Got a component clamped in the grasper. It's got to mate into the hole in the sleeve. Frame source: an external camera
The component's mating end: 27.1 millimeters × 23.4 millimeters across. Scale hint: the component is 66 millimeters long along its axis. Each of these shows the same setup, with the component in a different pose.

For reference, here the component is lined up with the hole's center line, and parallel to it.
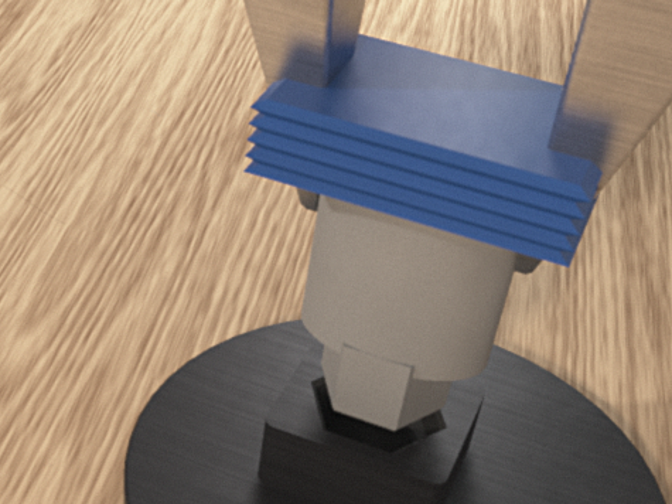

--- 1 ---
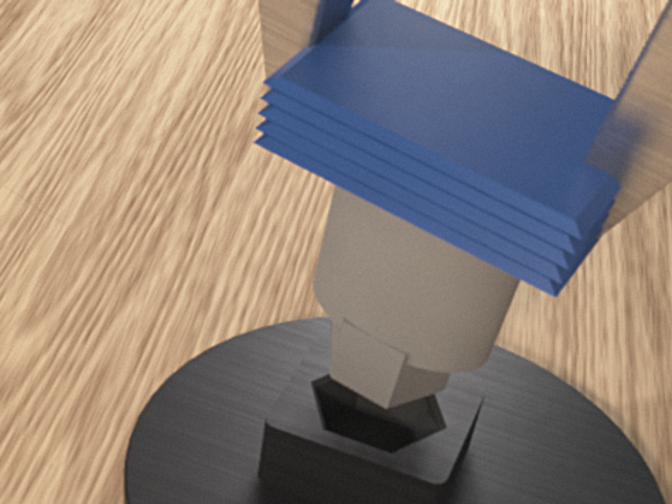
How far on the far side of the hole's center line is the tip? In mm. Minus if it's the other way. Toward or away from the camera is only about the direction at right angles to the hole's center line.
2.5

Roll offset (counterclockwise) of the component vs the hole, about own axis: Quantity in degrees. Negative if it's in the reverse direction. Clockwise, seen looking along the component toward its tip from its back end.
-10

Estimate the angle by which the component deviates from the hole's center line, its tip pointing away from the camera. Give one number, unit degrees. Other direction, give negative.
8
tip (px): (385, 361)
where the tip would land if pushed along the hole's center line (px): (377, 396)

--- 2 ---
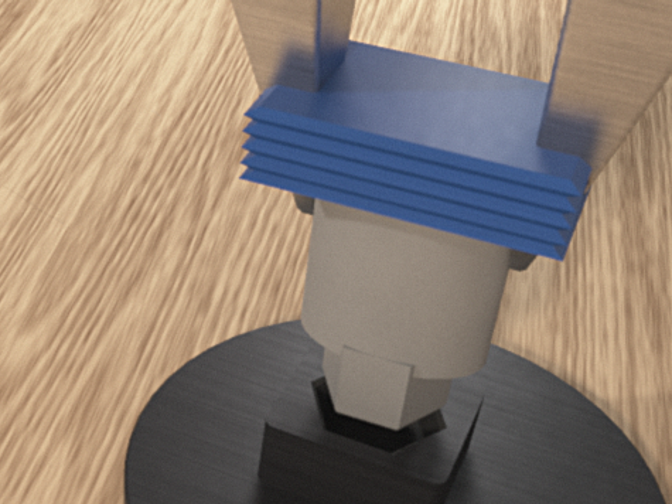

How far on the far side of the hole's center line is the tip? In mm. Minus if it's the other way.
2.1

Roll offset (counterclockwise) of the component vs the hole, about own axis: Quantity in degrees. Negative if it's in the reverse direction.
1

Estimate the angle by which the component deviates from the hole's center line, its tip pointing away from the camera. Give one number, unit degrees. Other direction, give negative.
0
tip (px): (382, 389)
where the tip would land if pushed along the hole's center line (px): (380, 398)
